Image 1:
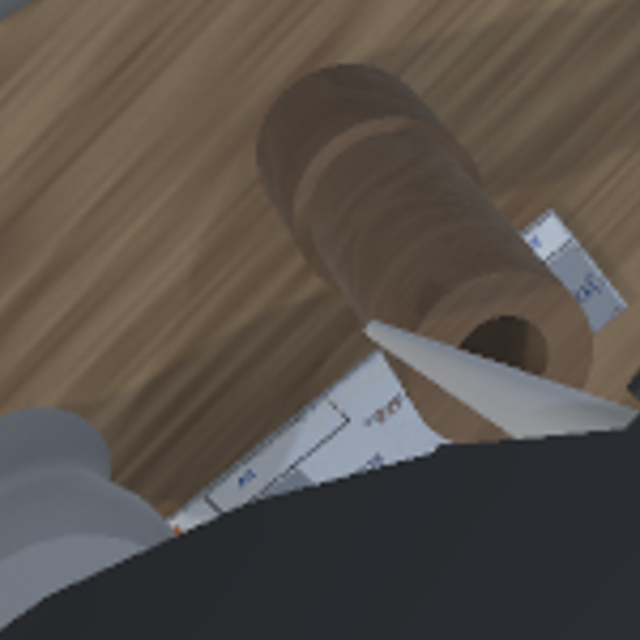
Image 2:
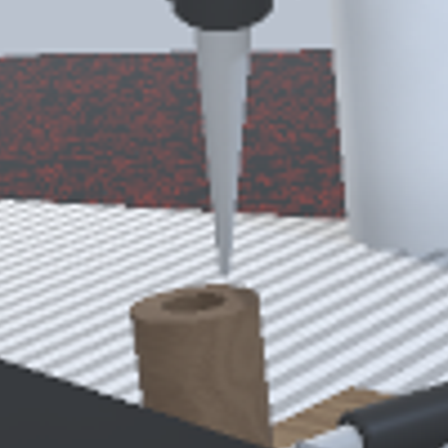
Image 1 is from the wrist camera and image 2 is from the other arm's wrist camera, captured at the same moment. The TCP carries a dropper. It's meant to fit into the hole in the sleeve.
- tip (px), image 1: (373, 329)
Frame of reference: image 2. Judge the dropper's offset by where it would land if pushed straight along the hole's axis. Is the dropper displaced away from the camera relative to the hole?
Yes
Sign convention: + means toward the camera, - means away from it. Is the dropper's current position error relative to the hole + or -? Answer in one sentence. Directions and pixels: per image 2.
The error is -.
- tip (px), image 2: (224, 274)
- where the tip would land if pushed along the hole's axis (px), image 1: (372, 327)
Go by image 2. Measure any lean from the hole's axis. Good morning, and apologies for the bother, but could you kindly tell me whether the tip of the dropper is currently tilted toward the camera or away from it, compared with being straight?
Away
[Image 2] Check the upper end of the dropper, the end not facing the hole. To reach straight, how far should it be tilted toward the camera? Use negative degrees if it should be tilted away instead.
-18°
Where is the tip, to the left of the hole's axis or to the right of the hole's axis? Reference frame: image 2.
right
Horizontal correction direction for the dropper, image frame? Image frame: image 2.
left
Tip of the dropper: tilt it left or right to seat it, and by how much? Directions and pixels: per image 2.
Right by 5°
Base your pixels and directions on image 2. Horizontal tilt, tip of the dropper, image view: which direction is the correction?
Right
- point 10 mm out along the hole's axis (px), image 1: (529, 399)
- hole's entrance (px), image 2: (194, 302)
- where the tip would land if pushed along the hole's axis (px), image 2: (224, 276)
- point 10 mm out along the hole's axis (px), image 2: (187, 245)
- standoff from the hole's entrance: 0.4 mm
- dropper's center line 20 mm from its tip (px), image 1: (479, 382)
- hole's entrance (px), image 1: (501, 361)
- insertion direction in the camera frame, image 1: [-0.39, -0.34, 0.85]
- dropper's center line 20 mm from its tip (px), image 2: (223, 173)
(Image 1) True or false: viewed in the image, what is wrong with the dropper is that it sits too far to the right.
False
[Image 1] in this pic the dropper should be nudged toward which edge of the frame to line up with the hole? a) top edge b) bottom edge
b
